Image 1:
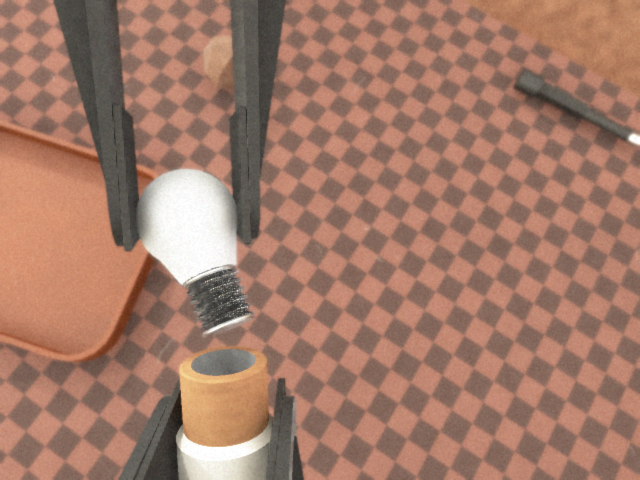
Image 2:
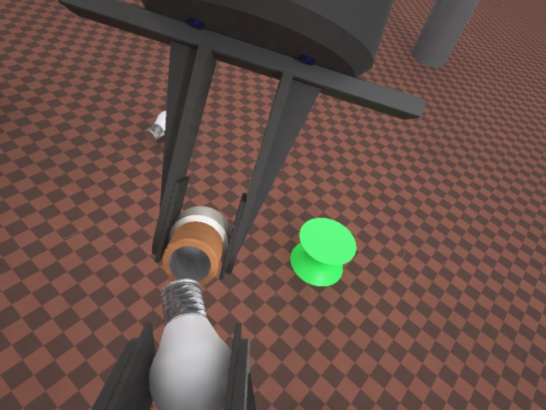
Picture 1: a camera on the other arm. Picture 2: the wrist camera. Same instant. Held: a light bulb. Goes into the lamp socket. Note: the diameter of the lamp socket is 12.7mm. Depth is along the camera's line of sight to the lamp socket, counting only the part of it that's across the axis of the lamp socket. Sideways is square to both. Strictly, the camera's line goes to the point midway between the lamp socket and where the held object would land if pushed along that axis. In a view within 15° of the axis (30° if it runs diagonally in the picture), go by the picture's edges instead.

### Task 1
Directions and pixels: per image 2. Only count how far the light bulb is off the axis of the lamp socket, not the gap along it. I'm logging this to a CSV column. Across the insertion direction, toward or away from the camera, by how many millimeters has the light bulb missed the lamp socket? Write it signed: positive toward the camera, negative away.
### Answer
-5.9

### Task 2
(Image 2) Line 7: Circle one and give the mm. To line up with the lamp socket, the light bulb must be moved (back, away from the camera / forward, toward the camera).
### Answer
Forward, toward the camera, 5.9 mm

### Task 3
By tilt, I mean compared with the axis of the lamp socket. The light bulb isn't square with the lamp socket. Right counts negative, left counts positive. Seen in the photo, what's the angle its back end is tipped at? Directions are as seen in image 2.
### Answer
-24°

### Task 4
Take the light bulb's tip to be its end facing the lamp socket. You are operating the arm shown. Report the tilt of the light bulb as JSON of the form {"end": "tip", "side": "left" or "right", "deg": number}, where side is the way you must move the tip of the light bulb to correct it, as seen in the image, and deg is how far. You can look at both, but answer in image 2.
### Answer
{"end": "tip", "side": "right", "deg": 24}

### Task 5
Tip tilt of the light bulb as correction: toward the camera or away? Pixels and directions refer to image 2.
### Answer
As correction, the tip should be tilted 18° away from the camera.

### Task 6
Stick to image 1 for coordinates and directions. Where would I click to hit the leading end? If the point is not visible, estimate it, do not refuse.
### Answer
[230, 327]

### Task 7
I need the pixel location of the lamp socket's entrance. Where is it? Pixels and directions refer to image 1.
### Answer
[223, 361]

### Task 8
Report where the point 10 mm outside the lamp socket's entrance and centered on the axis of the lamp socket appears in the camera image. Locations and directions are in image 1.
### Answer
[221, 312]

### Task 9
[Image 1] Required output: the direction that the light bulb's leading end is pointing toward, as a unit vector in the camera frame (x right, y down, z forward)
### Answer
[0.39, 0.90, -0.18]

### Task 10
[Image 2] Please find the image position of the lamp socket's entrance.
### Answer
[189, 264]

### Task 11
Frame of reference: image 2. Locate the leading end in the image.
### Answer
[181, 289]

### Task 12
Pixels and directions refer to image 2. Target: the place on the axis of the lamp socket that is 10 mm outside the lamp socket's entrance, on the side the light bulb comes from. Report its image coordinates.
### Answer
[182, 283]

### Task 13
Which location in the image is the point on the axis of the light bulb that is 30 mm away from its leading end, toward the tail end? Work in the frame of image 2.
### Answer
[196, 393]

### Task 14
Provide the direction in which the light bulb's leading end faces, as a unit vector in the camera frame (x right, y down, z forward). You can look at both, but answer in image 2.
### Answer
[-0.28, -0.70, 0.66]

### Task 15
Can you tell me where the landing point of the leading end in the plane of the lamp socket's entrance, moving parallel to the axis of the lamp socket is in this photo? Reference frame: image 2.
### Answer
[184, 280]

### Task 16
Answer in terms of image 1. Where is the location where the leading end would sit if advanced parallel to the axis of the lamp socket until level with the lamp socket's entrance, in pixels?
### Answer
[231, 349]
